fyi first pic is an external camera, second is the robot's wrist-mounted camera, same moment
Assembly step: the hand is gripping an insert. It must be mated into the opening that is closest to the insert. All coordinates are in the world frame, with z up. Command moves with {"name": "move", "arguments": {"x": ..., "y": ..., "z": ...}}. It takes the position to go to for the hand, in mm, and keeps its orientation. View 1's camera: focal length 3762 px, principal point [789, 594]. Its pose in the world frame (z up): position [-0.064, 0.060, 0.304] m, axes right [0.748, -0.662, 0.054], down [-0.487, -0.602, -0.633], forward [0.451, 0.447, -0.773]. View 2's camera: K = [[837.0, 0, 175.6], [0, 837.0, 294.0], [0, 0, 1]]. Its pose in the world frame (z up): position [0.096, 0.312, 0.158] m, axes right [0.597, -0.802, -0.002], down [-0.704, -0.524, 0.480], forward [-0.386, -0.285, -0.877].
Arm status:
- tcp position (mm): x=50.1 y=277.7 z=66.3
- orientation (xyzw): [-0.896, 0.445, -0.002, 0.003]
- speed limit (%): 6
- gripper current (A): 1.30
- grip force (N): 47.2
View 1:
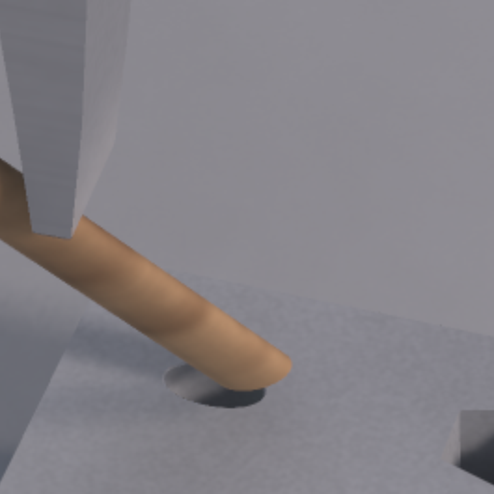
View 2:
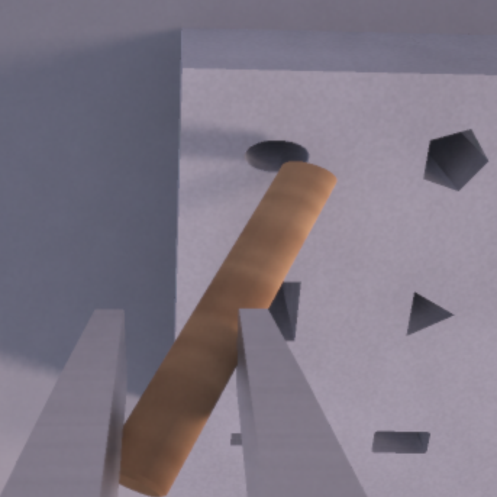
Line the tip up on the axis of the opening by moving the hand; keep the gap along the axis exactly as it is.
{"name": "move", "arguments": {"x": 48.0, "y": 282.2, "z": 66.3}}
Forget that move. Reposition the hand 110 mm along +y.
{"name": "move", "arguments": {"x": 50.1, "y": 387.7, "z": 66.3}}
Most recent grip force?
47.2 N
